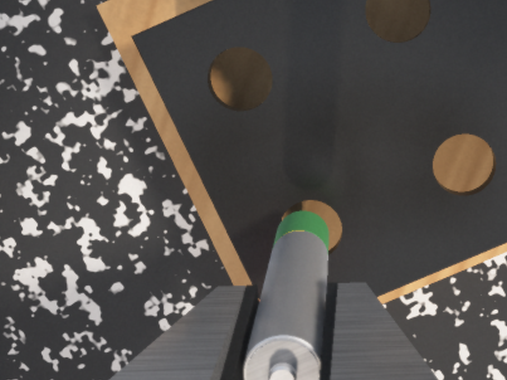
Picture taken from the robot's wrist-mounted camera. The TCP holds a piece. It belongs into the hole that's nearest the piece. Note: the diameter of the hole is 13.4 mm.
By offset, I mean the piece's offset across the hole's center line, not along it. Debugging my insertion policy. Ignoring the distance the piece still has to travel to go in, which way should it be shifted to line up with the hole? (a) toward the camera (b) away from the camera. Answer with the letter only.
b
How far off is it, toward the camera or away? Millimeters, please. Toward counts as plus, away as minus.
+1.6 mm
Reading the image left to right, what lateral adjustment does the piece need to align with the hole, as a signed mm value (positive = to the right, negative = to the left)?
+1.4 mm
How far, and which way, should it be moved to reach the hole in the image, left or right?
1.4 mm right
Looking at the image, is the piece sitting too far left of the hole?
Yes
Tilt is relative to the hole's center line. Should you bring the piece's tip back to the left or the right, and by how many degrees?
The right, 2.5°
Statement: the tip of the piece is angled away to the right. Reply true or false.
false
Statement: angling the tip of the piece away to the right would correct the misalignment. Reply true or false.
true
